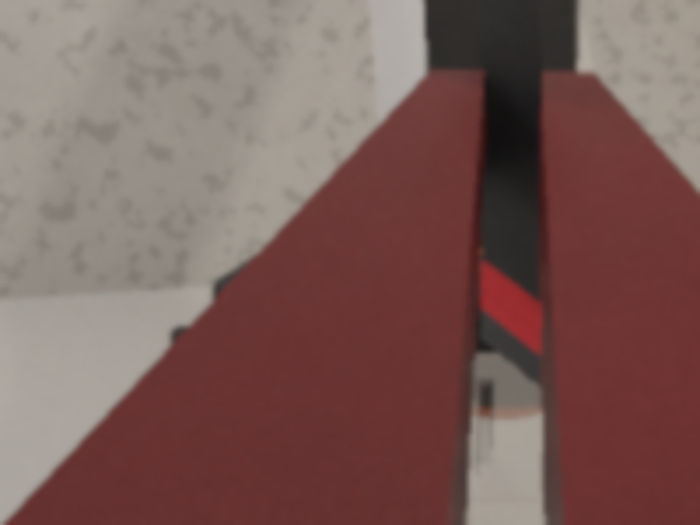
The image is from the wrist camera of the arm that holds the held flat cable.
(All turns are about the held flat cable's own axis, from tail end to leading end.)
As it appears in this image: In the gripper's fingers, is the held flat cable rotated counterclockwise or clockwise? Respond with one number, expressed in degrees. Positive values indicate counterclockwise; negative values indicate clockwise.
+31
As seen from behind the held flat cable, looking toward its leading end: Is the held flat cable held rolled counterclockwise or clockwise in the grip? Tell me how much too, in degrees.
31° counterclockwise
